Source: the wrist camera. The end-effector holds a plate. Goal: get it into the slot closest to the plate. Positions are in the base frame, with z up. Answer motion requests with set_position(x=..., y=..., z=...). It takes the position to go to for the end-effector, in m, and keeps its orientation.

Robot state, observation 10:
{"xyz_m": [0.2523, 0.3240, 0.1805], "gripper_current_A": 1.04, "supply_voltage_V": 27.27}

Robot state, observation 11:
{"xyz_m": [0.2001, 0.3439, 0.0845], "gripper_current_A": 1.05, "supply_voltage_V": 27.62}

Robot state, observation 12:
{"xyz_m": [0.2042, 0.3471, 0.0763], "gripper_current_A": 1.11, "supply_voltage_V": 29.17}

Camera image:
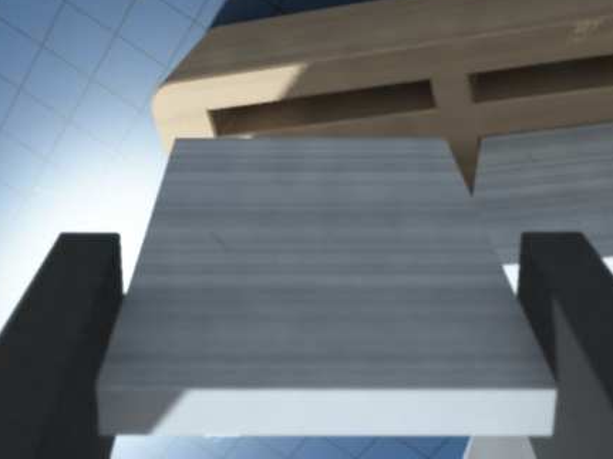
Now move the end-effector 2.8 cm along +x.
set_position(x=0.2322, y=0.3471, z=0.0763)
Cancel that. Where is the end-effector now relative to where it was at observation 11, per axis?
[0.0041, 0.0032, -0.0082]
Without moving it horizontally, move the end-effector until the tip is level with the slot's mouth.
set_position(x=0.2042, y=0.3471, z=0.0448)
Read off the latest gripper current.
1.11 A
